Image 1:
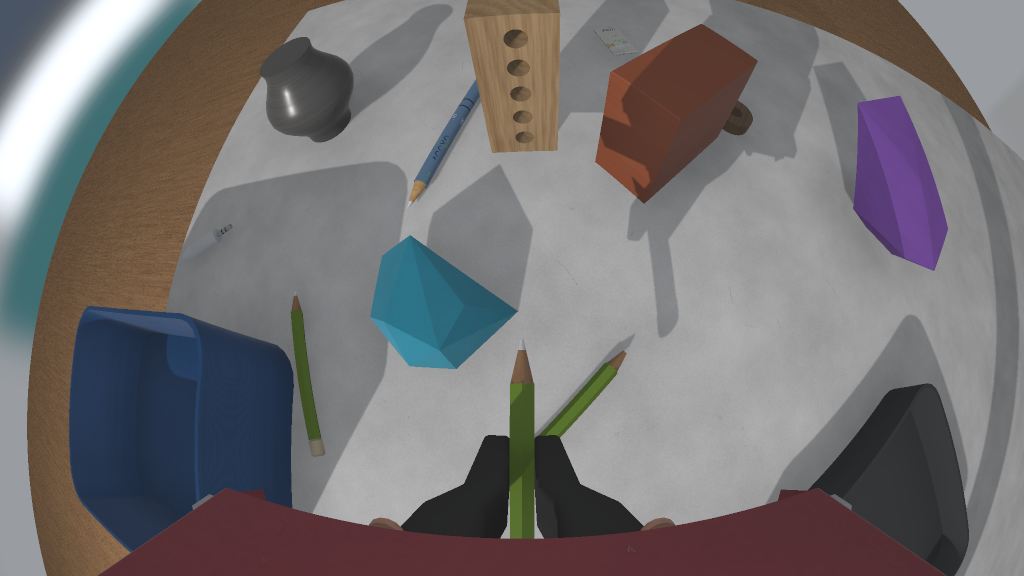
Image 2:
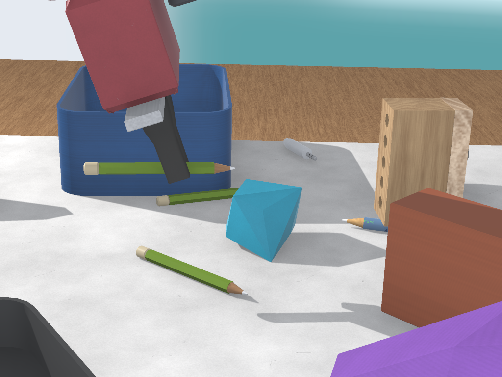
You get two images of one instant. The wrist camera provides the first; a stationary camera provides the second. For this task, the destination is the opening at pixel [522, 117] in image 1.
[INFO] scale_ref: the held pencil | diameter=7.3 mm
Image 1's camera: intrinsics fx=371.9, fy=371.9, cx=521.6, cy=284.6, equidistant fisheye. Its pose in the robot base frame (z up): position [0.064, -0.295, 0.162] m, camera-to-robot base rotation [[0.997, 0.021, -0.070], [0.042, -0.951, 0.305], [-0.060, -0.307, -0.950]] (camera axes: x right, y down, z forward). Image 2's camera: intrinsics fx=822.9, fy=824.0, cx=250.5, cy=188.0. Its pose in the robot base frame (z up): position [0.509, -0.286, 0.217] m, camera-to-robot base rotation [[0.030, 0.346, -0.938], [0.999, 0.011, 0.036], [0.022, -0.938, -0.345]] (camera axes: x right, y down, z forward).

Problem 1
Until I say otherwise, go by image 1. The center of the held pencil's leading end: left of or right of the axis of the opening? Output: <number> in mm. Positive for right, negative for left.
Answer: -0.3

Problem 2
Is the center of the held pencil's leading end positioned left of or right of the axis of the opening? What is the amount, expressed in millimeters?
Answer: 0.3 mm left

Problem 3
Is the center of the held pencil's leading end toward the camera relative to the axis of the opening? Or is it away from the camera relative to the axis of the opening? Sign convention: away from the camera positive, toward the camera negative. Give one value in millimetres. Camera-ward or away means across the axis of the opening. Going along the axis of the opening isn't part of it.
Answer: -9.2

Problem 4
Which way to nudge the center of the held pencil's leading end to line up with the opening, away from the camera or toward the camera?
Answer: away
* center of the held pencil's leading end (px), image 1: (522, 339)
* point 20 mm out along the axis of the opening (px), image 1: (522, 156)
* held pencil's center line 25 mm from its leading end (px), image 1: (522, 432)
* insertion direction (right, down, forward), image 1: [0.00, -0.95, 0.31]
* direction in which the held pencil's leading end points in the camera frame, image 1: [0.00, -0.95, 0.31]
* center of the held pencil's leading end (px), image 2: (235, 168)
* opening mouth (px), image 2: (381, 182)
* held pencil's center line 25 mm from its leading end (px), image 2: (191, 168)
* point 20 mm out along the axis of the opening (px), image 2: (348, 182)
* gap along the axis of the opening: 87.3 mm
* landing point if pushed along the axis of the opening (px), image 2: (383, 168)
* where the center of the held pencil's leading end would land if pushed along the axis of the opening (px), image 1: (522, 100)
